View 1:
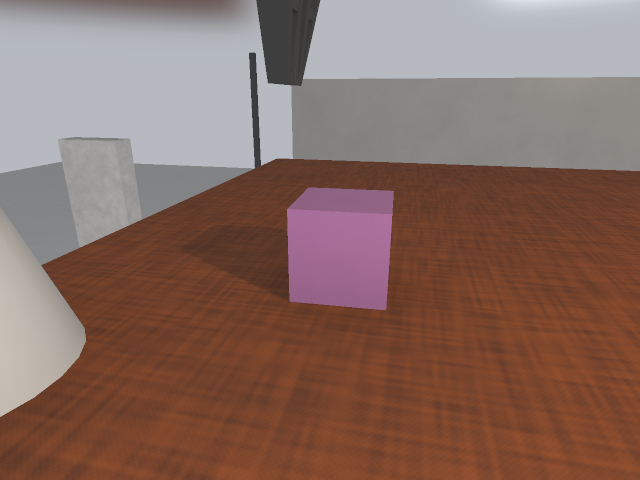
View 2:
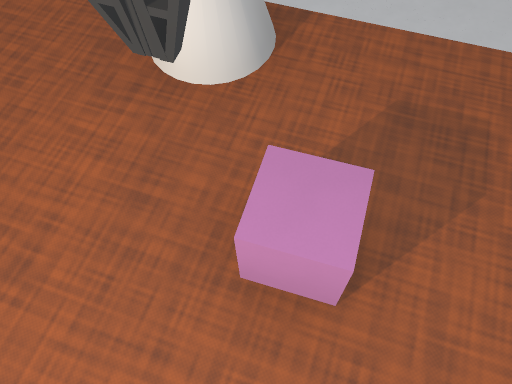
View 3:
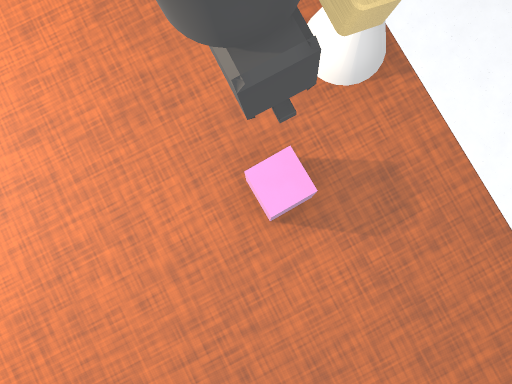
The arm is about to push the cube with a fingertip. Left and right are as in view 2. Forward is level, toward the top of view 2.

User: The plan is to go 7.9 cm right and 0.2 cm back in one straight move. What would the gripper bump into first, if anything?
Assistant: Nothing
